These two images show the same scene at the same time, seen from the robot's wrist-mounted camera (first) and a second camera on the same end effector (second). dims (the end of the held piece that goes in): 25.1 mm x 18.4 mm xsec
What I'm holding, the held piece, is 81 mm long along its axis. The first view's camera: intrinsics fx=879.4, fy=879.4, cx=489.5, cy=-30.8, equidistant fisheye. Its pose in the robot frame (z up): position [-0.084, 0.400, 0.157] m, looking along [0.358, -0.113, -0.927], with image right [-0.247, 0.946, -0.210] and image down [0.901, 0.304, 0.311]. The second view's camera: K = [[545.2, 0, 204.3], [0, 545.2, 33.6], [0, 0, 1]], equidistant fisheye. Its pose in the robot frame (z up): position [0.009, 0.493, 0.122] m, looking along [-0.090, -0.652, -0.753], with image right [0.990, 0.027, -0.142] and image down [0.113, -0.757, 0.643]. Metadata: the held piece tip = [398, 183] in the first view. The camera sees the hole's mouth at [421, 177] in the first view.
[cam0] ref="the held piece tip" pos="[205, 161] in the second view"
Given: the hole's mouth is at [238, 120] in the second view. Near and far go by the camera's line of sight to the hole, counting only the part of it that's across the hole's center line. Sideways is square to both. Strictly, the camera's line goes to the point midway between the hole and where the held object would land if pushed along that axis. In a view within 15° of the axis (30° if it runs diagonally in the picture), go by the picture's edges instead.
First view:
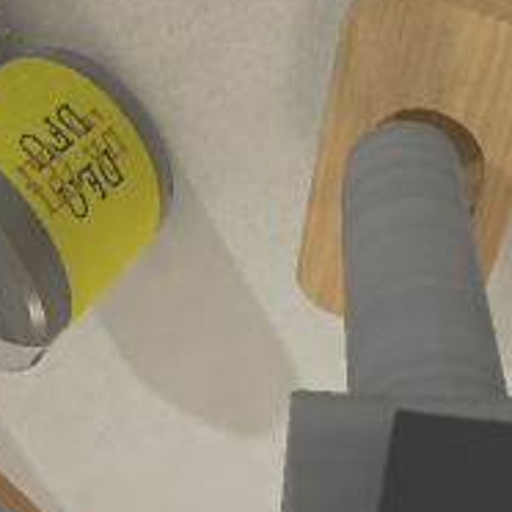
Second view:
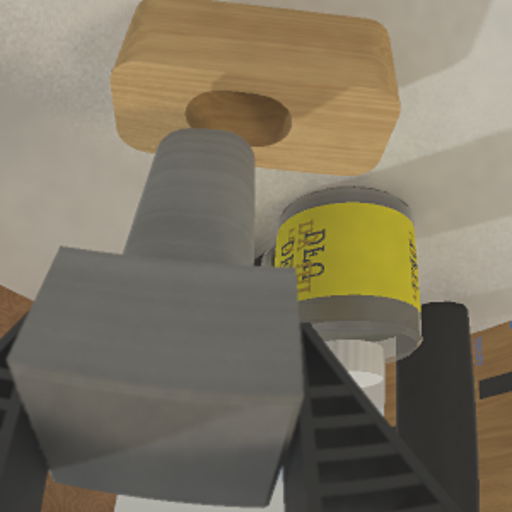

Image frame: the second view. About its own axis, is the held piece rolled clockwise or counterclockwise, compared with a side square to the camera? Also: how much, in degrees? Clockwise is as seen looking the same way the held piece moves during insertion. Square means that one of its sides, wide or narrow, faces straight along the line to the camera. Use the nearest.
Counterclockwise, 6 degrees
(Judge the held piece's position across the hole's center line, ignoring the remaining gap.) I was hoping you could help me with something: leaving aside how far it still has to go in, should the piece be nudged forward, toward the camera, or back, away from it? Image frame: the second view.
forward
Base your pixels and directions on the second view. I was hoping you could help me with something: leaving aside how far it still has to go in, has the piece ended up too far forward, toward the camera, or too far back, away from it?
back
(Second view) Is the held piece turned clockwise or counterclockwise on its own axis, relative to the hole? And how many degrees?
Counterclockwise, 2 degrees
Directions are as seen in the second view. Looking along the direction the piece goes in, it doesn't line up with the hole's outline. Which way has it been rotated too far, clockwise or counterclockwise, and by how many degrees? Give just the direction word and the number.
counterclockwise 2
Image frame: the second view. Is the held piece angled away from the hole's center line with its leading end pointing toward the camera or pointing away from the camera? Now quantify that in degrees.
Away, 22 degrees
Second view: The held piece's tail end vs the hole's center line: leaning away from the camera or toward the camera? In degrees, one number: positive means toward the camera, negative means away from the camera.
+22
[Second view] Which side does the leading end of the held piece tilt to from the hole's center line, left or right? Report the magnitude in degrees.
Left, 1 degree
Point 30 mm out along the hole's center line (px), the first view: [367, 277]
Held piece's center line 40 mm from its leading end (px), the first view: [421, 376]
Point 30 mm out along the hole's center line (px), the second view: [225, 217]
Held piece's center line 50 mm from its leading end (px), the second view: [180, 307]
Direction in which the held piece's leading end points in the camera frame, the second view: [0.09, -0.31, 0.95]
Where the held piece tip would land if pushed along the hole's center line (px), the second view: [212, 120]
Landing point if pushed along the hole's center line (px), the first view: [421, 143]
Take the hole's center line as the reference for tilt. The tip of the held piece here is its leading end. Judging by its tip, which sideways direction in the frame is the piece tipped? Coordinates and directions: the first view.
Left
